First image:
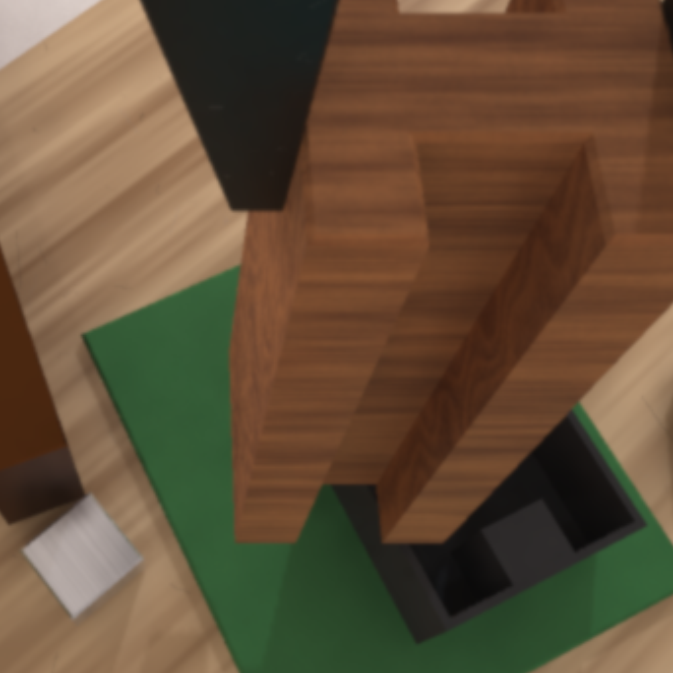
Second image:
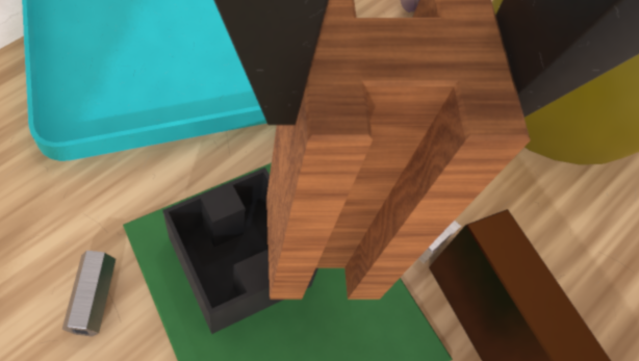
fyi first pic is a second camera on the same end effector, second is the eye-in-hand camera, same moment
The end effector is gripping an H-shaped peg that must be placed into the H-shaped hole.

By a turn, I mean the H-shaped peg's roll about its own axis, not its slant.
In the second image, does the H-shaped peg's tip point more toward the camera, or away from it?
Away

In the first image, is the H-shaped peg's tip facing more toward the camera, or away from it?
Away
